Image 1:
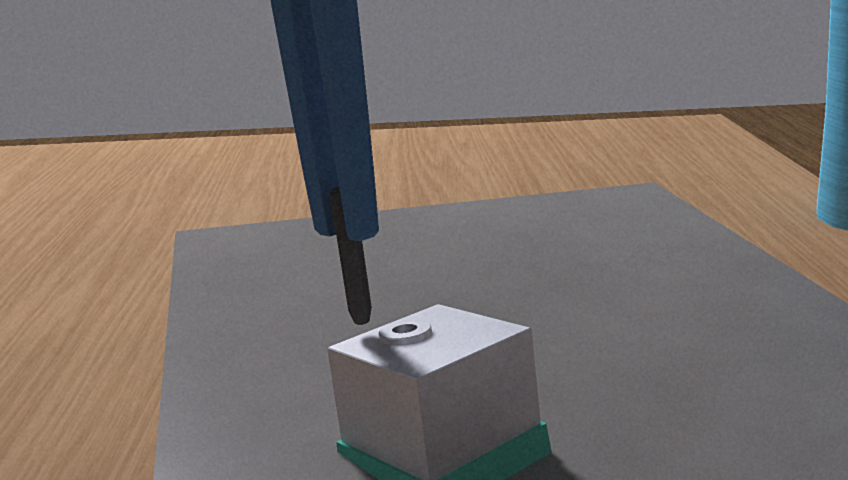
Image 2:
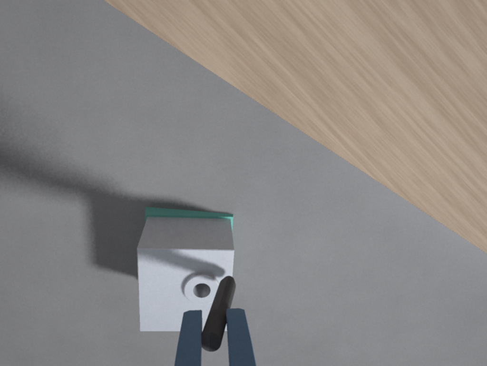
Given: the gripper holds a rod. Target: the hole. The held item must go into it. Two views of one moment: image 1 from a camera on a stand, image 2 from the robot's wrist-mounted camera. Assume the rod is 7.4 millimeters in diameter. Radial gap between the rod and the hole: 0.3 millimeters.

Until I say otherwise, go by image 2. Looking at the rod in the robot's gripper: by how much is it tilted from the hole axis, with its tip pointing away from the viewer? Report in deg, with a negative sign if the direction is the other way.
9
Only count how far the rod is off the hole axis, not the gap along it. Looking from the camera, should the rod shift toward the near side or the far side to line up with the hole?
Far side
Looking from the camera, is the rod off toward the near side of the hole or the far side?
Near side
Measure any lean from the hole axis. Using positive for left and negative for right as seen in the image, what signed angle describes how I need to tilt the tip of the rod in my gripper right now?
11°
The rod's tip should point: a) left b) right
a
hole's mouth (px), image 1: (404, 328)
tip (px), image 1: (361, 320)
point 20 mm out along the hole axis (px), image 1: (396, 266)
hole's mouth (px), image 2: (201, 290)
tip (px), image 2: (228, 281)
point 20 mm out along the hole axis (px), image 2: (200, 320)
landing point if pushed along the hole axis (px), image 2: (228, 277)
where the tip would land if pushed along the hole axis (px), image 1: (362, 328)
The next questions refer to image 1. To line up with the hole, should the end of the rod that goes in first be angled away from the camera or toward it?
toward
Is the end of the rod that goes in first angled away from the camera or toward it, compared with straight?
away
